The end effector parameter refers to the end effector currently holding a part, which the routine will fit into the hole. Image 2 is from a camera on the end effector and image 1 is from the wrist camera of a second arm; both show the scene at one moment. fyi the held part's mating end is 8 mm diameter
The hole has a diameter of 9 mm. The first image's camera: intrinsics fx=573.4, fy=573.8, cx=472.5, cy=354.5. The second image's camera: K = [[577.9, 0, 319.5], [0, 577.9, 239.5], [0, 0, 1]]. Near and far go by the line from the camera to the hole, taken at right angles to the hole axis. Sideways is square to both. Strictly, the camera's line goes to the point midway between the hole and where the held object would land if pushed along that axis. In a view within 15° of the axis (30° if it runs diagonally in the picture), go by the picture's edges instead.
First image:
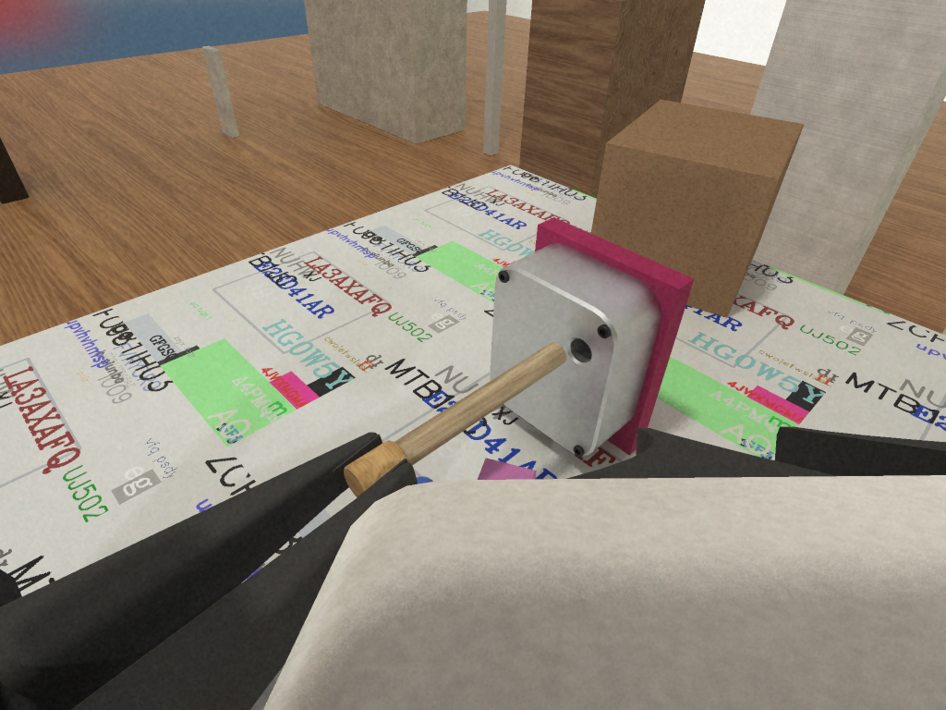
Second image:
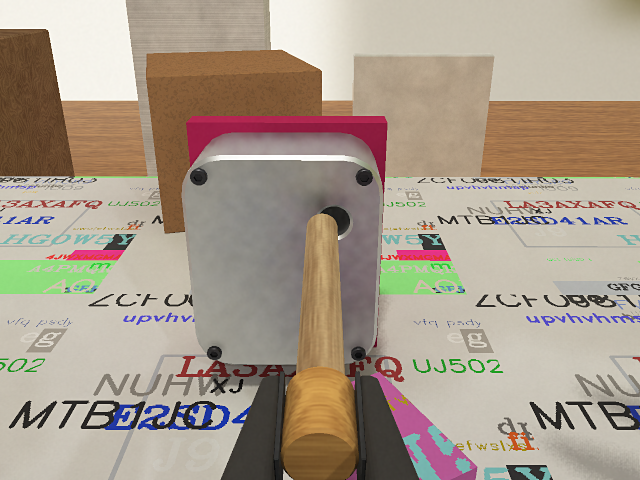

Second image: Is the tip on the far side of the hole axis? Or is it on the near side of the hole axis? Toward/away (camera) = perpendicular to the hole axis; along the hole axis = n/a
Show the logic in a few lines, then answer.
The second image: tip at (322, 227), hole at (333, 222)
The first image: tip at (556, 353), hole at (579, 351)
Let g be the gap along the axis, d the offset away from the second image's camera, and s the offset to the right in the second image
s ≈ -3.2 mm
In the second image it looks 1.2 mm out along the axis: 0.38 g + 0.92 d + 0.02 s = 1.2
In the first image it looks 6.2 mm out along the axis: 0.74 g + 0.55 d - 0.39 s = 6.2
Solving: g = 8.2 mm, d = -2.0 mm
Answer: Near side
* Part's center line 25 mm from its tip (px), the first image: (504, 387)
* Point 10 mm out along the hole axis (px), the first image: (560, 364)
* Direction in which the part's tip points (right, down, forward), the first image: [0.72, -0.42, 0.55]
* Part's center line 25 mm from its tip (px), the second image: (321, 272)
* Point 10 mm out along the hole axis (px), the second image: (334, 237)
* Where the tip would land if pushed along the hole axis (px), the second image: (322, 216)
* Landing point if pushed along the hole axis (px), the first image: (572, 343)
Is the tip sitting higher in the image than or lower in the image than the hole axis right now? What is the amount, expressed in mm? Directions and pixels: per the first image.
3.7 mm higher
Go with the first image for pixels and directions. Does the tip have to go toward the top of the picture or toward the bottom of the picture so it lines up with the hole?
Down
